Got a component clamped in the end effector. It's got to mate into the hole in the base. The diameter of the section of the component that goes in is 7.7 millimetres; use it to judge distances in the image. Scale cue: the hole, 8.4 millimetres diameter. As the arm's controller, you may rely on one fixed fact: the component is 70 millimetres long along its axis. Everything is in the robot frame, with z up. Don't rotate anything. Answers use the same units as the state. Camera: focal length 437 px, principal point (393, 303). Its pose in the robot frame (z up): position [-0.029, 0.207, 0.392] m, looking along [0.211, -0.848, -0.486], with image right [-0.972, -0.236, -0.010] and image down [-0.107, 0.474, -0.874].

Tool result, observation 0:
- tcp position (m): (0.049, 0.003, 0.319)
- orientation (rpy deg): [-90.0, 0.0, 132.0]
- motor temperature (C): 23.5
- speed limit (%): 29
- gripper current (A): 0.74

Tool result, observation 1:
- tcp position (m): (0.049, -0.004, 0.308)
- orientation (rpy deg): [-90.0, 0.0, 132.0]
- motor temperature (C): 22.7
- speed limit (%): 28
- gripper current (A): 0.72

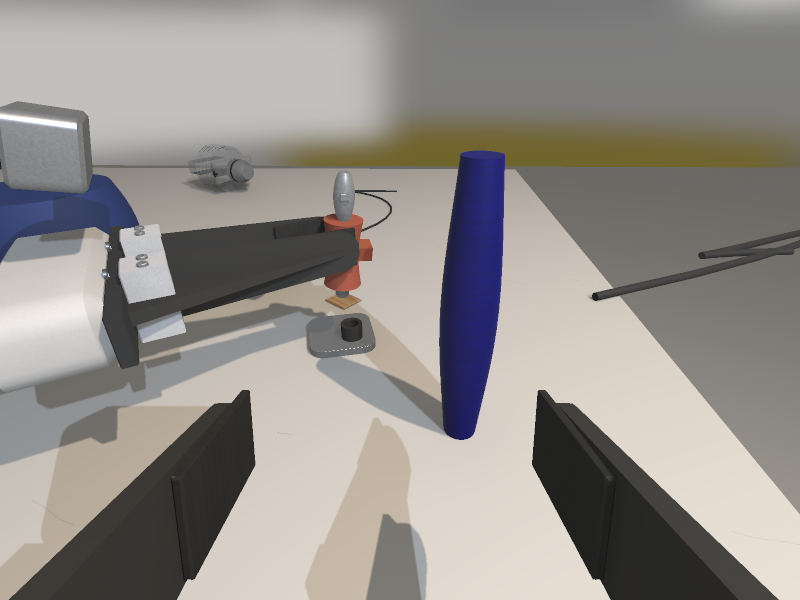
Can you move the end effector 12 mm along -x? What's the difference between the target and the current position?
(-0.012, 0.000, 0.000)

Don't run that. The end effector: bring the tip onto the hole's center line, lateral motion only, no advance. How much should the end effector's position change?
(-0.003, -0.003, 0.000)

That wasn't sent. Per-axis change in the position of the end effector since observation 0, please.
(0.000, -0.007, -0.011)

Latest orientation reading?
[-90.0, 0.0, 132.0]
